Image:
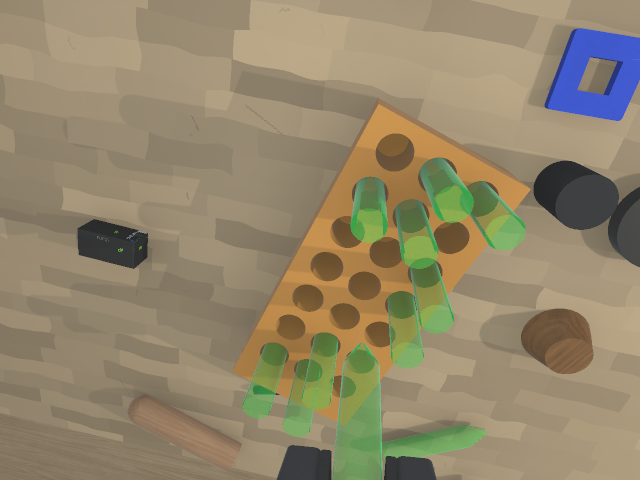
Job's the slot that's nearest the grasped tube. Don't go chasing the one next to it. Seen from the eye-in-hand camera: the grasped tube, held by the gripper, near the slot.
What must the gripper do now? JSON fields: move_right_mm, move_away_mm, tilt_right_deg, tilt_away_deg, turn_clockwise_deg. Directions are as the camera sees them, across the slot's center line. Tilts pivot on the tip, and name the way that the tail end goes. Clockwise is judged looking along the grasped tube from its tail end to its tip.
{"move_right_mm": 0.0, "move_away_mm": -0.1, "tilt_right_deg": 0, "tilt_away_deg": 0, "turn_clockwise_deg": 0}
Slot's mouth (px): (364, 286)
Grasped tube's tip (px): (361, 346)
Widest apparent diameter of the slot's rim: 33 px
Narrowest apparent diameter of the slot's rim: 28 px
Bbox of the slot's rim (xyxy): [348, 271, 380, 300]
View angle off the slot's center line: 30°
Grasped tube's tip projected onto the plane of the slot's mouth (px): (364, 286)
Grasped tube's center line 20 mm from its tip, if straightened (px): (360, 387)
